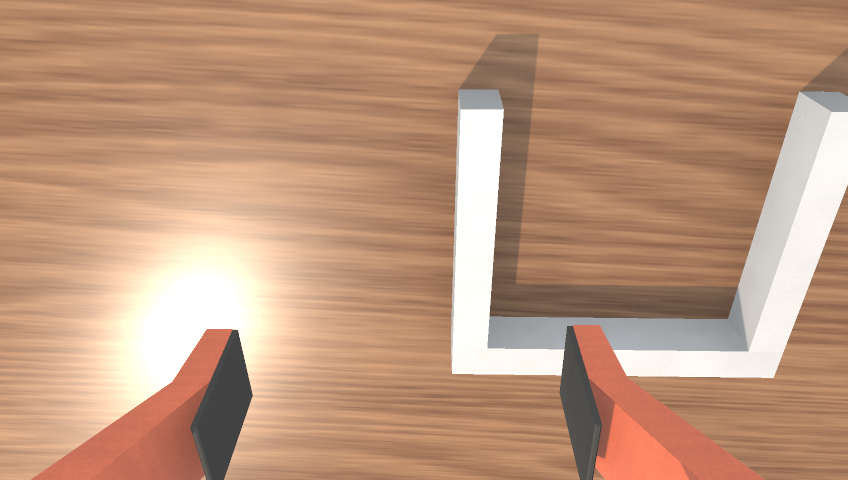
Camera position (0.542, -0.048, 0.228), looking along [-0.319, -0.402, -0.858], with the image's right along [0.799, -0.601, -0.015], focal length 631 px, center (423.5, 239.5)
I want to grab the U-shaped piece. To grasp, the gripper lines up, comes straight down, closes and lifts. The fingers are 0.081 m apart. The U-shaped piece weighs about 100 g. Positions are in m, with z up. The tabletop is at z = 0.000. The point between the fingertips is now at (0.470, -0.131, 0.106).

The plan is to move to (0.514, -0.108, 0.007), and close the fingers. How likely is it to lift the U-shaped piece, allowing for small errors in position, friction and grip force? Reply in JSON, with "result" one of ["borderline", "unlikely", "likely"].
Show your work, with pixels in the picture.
Open fingertips: (357, 79) and (587, 74)
Their height above the table: 0.007 m
Way in: clear.
The fingers overlap it by 0.015 m from their tips.
Width at the pads: 0.013 m
Once gripped, the pads press on it head-on.
Weight: about 100 g
Center of mass: (622, 279), 0.098 m horizontally from the middle of where it's gripped
The pads can hold that.
Answer: {"result": "likely"}

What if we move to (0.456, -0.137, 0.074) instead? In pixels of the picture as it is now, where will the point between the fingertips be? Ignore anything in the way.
(384, 325)

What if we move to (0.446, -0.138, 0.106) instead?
(348, 419)

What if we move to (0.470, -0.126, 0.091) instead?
(395, 315)

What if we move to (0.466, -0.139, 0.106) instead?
(407, 387)

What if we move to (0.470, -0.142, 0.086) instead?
(430, 340)

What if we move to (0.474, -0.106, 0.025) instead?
(378, 155)
